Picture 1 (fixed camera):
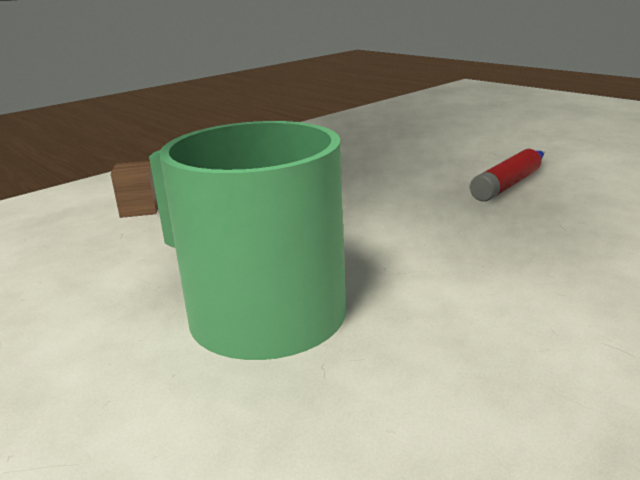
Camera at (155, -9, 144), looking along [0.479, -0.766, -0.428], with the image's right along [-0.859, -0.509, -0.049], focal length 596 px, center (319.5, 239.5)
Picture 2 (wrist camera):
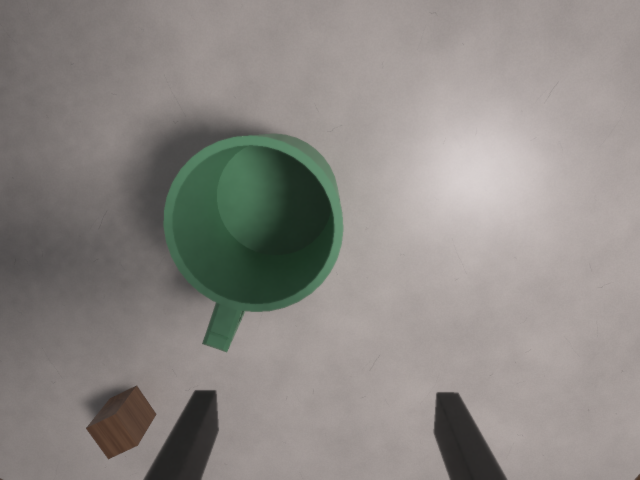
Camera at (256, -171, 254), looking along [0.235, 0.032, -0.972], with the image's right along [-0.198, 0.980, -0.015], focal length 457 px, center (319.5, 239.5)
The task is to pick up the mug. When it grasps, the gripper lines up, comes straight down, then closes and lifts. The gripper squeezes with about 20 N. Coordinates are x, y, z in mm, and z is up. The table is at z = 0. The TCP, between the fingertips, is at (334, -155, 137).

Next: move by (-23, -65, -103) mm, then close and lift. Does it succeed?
Yes.

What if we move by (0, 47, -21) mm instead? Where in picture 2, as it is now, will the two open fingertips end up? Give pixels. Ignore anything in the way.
(368, 398) and (555, 400)
